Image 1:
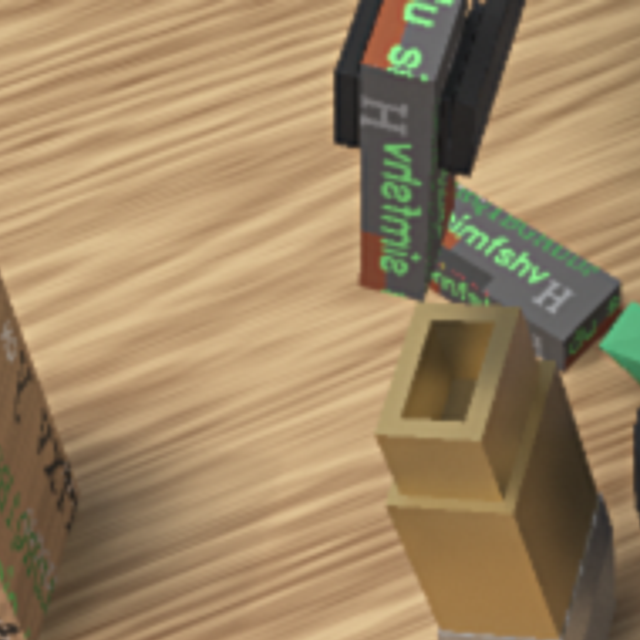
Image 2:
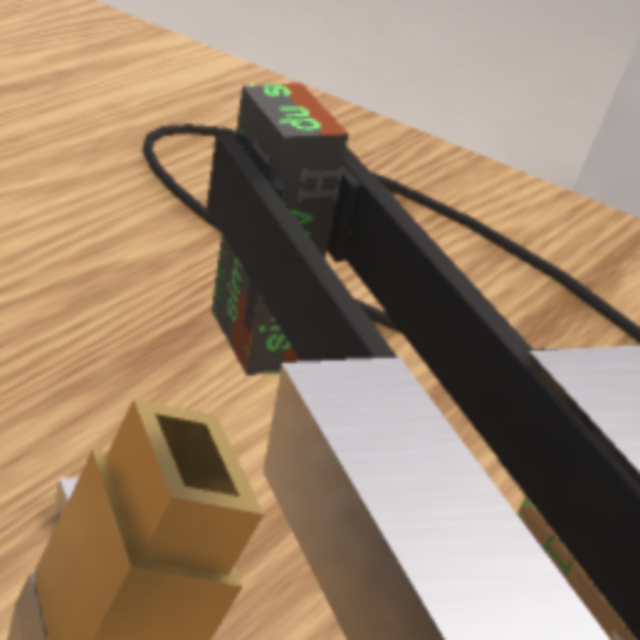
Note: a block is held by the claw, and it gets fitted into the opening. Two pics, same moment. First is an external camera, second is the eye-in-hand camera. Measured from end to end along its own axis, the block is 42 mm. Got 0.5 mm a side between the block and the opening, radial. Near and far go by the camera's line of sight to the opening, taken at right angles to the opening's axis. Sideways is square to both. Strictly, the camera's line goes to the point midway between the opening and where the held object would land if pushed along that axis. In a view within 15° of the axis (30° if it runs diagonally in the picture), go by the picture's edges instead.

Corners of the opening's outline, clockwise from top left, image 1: (431, 319), (495, 322), (465, 422), (400, 418)
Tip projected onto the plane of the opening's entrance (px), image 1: (452, 366)

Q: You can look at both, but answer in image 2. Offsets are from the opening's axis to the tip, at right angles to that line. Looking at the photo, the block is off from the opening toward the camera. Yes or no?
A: Yes

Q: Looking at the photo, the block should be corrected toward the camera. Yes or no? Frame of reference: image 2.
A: No
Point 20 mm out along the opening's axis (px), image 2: (243, 364)
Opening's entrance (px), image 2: (195, 453)
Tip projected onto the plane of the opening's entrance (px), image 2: (194, 456)
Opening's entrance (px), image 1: (447, 370)
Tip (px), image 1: (407, 245)
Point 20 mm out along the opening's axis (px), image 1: (412, 276)
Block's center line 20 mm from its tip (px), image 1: (411, 144)

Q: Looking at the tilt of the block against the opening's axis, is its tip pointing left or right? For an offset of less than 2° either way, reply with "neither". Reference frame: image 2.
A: Right
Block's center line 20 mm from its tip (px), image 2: (272, 236)

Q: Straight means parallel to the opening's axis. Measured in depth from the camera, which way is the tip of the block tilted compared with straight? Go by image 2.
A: Away from the camera

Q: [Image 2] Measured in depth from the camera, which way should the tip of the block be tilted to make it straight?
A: Toward the camera
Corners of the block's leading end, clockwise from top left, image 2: (210, 310), (264, 308), (303, 372), (245, 375)
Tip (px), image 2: (255, 340)

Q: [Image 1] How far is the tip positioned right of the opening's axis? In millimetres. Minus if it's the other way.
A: 1

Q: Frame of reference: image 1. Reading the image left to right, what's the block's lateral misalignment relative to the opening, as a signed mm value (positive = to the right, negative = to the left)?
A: +1 mm
